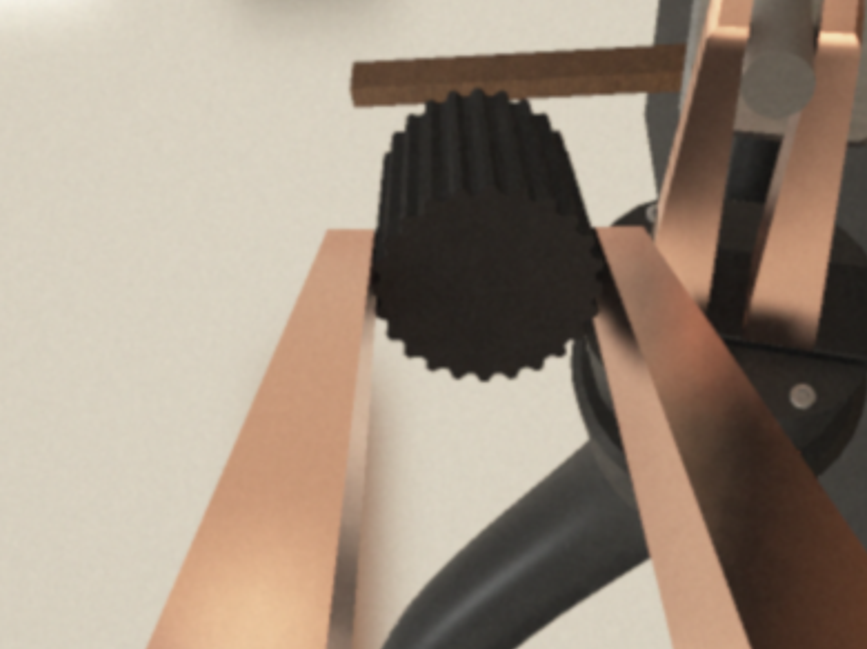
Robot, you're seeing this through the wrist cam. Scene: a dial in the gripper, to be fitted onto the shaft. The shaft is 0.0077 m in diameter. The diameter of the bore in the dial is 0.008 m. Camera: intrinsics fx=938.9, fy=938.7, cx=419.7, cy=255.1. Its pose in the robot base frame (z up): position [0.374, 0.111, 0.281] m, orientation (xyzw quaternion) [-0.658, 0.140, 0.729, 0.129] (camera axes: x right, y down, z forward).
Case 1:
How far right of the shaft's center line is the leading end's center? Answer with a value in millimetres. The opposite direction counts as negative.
-28

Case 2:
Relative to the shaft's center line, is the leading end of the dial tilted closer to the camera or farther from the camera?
Farther

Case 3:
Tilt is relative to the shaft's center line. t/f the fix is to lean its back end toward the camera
false

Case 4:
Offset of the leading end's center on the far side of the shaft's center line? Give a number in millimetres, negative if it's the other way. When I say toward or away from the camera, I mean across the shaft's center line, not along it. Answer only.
17

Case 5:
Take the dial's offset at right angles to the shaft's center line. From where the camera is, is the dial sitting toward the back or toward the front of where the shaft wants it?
back

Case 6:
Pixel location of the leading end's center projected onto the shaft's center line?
(775, 127)

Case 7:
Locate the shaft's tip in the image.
(777, 85)

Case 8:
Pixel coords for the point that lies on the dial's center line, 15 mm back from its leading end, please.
(482, 242)

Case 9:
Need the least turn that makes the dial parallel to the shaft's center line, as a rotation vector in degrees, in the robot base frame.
[-15, -11, 0]

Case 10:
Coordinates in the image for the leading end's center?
(475, 177)

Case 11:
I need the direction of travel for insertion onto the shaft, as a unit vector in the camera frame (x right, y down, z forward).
[0.32, -0.51, 0.80]

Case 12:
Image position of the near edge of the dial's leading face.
(496, 96)

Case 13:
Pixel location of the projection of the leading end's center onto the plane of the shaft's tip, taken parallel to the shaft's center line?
(500, 137)

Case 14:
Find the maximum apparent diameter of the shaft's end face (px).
75

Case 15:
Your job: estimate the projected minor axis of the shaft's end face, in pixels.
66

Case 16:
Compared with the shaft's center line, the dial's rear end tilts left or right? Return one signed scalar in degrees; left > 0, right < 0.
-18

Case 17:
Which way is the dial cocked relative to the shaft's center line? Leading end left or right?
Left

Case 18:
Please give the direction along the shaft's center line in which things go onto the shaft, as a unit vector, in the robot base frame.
[-0.58, 0.77, -0.26]

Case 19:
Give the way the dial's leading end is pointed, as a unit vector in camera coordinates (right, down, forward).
[0.01, -0.51, 0.86]

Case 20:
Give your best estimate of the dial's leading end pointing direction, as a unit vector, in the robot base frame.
[-0.60, 0.80, 0.06]

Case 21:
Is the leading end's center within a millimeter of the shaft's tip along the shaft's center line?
No

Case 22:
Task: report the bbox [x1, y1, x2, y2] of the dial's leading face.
[388, 95, 563, 252]

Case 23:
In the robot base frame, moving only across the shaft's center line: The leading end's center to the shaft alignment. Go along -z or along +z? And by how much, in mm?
30 mm -z

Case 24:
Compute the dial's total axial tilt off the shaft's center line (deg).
19
